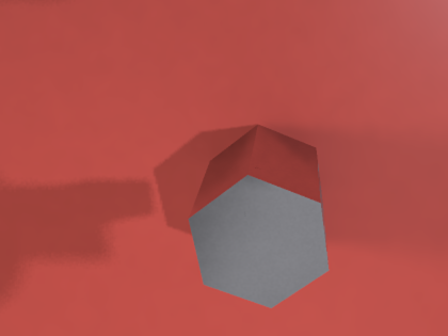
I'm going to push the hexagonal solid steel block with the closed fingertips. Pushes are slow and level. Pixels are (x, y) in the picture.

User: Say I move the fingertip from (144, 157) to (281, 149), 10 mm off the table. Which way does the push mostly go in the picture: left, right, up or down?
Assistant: right

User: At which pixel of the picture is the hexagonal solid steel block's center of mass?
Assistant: (264, 210)

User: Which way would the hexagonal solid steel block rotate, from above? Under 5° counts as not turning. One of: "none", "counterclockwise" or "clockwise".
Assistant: clockwise
